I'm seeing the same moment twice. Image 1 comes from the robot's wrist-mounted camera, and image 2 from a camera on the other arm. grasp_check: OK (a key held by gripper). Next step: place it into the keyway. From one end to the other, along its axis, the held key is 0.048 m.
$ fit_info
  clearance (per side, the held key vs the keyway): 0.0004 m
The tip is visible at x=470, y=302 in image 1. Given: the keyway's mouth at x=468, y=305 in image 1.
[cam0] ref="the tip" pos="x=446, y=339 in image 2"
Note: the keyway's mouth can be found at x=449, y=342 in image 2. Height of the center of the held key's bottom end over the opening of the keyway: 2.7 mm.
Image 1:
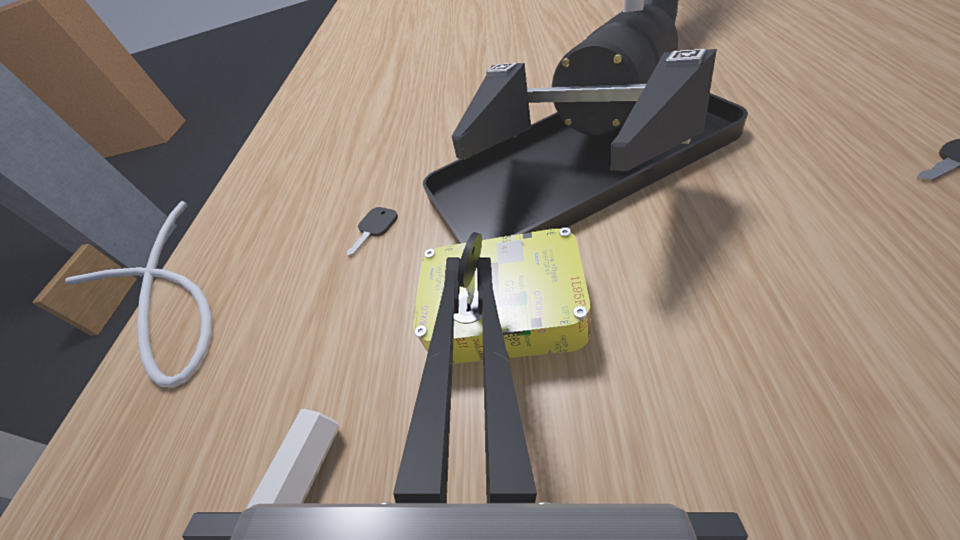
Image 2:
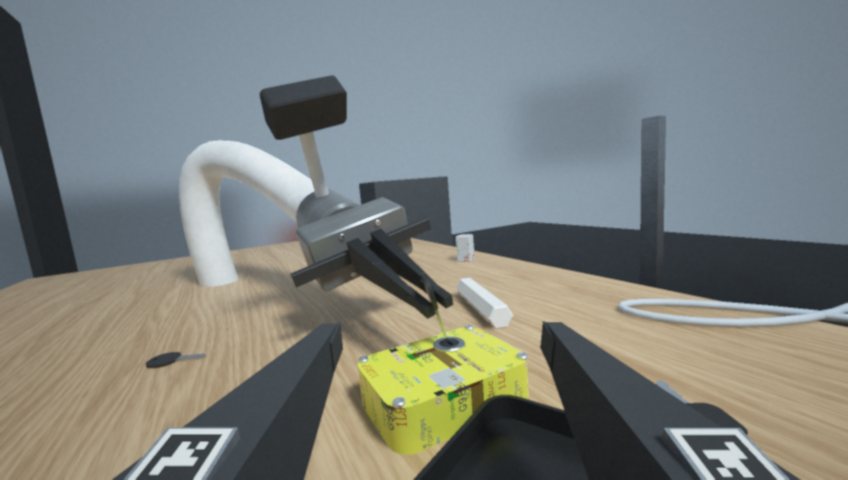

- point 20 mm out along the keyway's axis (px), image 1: x=458, y=281
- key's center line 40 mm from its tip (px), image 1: x=470, y=253
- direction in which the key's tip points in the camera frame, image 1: [0.00, 0.59, 0.81]
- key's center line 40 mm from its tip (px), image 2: x=427, y=284
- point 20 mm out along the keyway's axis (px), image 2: x=447, y=314
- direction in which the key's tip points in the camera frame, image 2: [0.32, 0.93, 0.20]
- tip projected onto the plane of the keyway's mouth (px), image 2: x=446, y=343
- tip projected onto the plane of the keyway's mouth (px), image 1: x=471, y=305
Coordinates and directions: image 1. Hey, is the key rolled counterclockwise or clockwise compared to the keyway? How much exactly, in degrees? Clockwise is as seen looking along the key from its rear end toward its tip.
clockwise, 20 deg
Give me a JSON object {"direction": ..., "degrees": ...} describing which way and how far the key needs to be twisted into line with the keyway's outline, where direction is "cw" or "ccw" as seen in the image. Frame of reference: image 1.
{"direction": "ccw", "degrees": 20}
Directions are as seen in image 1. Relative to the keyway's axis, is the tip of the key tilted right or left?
left
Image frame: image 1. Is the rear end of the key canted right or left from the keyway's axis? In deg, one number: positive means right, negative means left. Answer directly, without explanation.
12
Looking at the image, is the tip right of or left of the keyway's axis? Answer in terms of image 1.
right
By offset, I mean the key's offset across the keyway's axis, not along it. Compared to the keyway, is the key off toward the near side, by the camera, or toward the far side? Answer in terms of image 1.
Toward the near side, 1.1 mm.
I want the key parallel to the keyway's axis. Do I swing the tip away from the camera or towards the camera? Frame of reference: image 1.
towards
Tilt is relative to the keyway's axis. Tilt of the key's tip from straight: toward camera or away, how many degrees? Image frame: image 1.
Away, 8°
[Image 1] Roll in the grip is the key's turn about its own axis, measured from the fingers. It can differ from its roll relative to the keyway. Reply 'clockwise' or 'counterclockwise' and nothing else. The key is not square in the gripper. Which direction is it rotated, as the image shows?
clockwise
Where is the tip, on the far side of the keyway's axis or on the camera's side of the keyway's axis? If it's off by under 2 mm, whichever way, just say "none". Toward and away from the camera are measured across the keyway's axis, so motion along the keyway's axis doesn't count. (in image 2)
none
